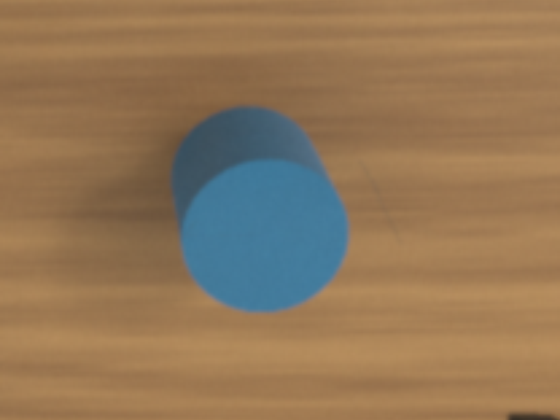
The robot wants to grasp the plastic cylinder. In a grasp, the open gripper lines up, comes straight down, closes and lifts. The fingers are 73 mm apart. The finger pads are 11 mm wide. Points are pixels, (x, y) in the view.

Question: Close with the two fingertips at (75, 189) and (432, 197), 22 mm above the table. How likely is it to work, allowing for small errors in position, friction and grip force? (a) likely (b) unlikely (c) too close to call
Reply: a
